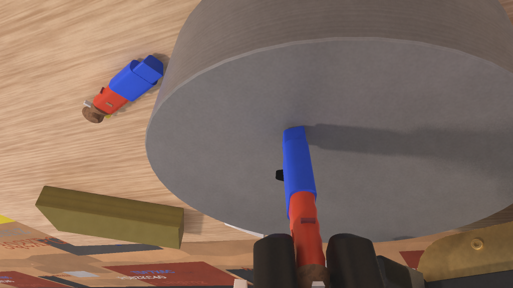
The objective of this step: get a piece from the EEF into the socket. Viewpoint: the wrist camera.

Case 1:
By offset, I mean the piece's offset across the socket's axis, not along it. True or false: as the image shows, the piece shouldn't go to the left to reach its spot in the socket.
False

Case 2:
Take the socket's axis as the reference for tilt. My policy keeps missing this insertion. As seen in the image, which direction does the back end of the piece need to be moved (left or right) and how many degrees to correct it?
Left, 7 degrees

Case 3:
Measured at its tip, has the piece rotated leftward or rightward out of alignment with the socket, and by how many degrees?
Leftward, 7°

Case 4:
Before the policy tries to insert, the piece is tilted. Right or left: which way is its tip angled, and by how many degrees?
Left, 7 degrees

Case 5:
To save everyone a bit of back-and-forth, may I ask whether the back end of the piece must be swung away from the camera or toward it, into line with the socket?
Away

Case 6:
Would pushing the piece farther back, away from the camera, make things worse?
No

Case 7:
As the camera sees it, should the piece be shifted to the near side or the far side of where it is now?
the far side

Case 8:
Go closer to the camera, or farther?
Farther.
